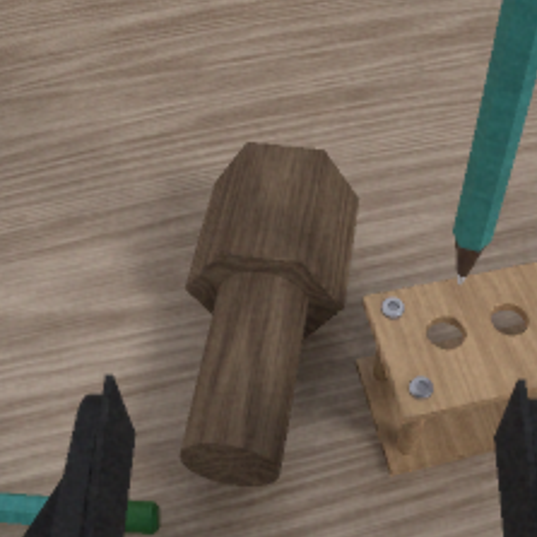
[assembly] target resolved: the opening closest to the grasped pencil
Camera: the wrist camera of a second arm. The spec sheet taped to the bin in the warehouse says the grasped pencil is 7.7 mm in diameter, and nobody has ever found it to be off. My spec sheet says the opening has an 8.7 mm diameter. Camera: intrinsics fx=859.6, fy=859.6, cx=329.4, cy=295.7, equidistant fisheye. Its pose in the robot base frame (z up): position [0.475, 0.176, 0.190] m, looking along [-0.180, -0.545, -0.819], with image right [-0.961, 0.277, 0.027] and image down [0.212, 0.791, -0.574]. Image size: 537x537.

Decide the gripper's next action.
It's lined up and straight, so guide it straight in.

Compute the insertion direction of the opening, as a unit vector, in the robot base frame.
[0.00, 0.00, -1.00]

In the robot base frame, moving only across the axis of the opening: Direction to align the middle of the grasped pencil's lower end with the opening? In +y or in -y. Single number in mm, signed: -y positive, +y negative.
0.0
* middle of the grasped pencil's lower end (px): (459, 284)
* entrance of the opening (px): (446, 332)
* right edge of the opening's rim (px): (465, 337)
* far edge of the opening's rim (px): (450, 316)
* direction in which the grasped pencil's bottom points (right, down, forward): [-0.03, 0.57, 0.82]
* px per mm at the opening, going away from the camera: 3.7

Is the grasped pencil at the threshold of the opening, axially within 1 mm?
no
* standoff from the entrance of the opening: 18.1 mm
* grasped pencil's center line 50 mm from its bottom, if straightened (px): (503, 101)
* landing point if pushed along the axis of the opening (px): (447, 331)
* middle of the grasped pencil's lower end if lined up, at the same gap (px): (458, 284)
